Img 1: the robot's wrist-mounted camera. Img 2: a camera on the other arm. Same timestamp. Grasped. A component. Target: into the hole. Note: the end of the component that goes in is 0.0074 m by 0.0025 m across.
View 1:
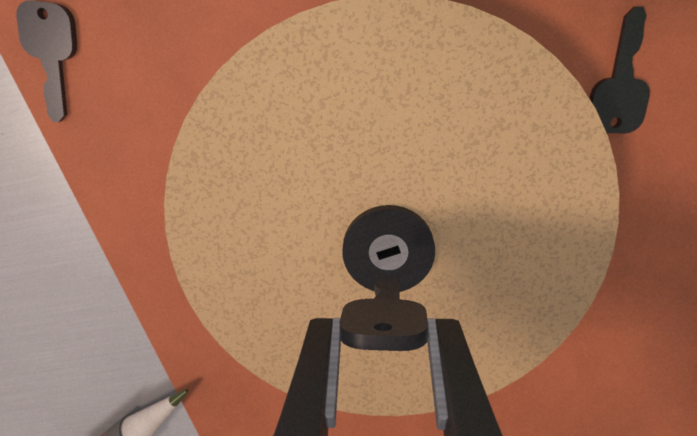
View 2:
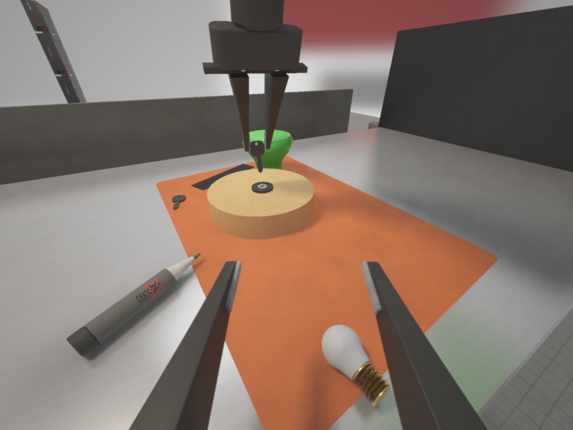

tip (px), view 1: (387, 273)
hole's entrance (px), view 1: (388, 252)
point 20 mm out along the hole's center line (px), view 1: (390, 281)
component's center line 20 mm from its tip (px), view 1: (385, 299)
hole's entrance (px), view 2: (262, 186)
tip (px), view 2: (260, 172)
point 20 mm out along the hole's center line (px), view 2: (261, 173)
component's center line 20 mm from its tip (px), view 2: (258, 158)
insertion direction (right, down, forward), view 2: [0.00, 0.84, 0.53]
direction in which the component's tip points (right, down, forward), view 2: [0.10, 0.90, 0.43]
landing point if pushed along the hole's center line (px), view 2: (261, 185)
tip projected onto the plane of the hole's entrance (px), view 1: (385, 246)
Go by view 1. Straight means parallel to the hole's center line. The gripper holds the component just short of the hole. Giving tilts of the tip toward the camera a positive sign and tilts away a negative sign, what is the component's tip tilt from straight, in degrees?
-8.3°
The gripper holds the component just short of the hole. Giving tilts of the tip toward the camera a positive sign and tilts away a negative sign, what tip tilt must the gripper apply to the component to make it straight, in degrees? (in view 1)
+8.3°
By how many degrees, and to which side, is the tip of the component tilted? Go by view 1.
2.3° to the right
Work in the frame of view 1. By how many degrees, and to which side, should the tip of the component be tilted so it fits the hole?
2.3° to the left
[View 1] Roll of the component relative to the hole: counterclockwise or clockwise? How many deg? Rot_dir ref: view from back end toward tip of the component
clockwise, 19.3°
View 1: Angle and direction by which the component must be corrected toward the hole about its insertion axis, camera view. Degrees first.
19.3° counterclockwise
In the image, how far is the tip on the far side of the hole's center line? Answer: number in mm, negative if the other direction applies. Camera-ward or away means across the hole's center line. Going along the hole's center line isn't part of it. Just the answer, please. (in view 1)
-2.5
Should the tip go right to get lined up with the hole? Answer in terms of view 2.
yes
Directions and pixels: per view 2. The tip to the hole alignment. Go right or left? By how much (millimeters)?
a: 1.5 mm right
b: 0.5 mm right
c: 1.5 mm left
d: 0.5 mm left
a
